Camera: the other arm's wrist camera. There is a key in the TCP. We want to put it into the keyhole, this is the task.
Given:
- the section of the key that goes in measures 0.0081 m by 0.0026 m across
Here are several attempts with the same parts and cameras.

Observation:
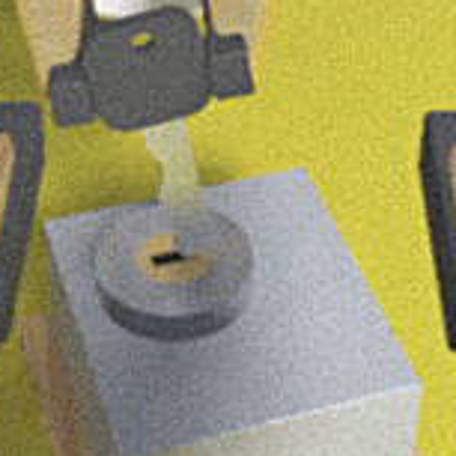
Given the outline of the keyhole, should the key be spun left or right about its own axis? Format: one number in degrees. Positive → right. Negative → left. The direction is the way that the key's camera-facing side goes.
5

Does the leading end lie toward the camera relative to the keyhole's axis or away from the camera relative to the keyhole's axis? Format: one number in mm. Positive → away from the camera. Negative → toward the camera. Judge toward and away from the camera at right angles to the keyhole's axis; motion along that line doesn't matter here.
0.6

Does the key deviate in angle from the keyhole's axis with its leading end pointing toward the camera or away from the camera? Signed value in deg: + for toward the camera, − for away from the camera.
6
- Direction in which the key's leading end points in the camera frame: [0.17, 0.80, 0.57]

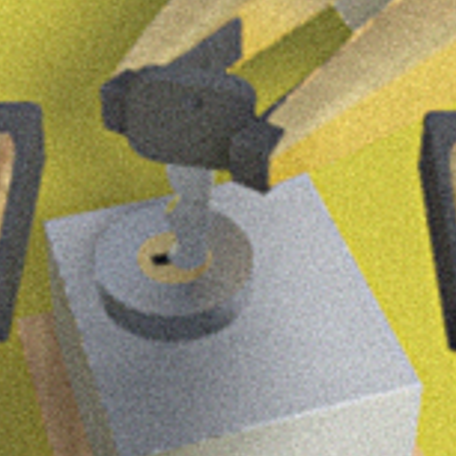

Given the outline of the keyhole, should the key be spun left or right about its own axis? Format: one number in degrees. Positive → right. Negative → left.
25

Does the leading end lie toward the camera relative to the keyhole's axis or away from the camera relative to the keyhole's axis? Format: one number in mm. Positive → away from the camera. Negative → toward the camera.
-4.4

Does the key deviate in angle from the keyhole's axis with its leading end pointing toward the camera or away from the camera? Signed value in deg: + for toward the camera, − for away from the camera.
-10
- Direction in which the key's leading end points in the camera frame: [-0.04, 0.63, 0.77]
